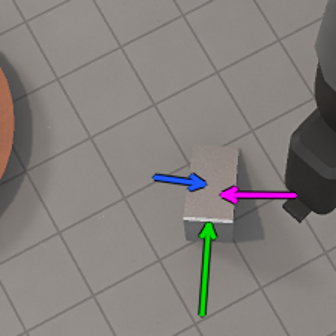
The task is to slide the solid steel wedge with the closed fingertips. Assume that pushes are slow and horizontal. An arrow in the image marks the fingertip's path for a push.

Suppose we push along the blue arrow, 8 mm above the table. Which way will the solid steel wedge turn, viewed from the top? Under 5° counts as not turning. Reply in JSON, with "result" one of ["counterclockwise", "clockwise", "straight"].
{"result": "clockwise"}
